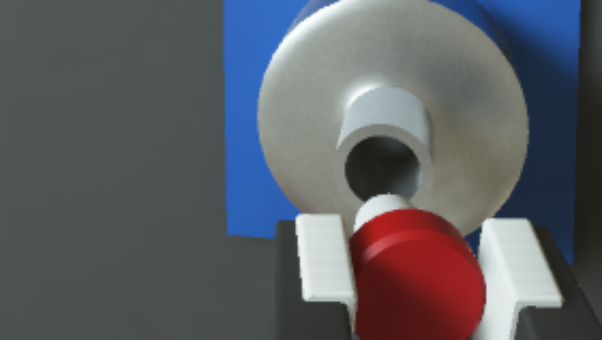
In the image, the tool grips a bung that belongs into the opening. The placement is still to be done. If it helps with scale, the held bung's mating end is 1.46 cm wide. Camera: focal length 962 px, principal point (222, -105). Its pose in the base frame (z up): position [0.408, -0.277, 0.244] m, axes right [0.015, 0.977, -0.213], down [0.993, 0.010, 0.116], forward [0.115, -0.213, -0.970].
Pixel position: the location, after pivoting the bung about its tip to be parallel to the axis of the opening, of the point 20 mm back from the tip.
(381, 286)
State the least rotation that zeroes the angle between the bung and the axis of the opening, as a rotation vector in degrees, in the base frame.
[13, 0, 0]
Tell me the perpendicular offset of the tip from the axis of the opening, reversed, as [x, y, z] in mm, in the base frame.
[2.6, -2.3, 0.0]
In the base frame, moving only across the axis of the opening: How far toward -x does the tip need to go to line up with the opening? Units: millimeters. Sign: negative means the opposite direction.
-3
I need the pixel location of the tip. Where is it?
(388, 225)
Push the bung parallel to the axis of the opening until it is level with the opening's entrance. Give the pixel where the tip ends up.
(394, 160)
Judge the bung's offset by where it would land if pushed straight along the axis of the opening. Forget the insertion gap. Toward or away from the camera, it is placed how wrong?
Too much toward the camera
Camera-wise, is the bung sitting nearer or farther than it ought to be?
nearer
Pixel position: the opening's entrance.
(382, 172)
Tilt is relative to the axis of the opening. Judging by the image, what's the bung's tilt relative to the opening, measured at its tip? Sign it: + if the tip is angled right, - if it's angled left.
-13°
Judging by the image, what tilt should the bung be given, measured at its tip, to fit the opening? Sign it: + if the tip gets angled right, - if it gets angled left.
13°
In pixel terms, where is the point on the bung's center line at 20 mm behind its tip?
(412, 288)
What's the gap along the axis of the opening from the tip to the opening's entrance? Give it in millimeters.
29 mm
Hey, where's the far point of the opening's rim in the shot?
(378, 207)
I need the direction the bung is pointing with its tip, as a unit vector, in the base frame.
[0.00, -0.22, -0.98]
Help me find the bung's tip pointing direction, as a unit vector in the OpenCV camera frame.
[-0.01, -0.12, 0.99]
